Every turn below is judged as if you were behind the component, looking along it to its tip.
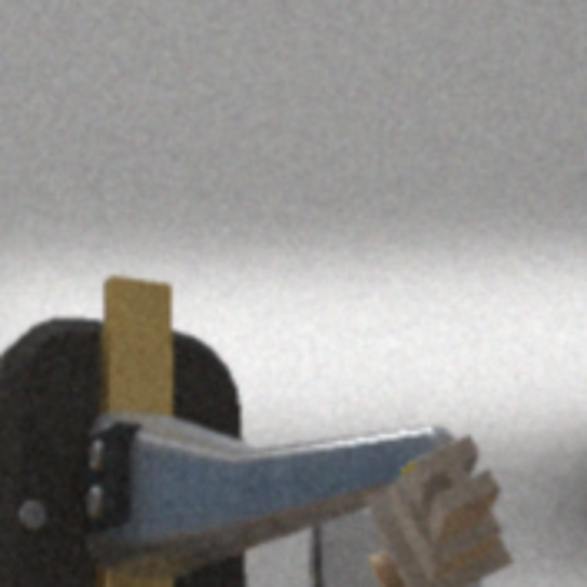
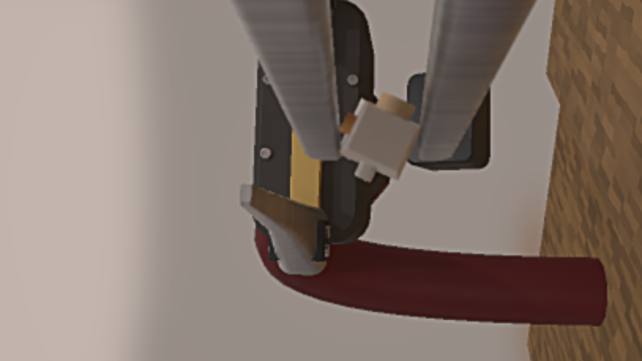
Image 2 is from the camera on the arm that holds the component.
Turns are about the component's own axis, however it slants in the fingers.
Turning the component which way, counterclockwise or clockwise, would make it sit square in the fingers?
counterclockwise
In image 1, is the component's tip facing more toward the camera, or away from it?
toward
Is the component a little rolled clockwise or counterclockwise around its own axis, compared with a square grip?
clockwise
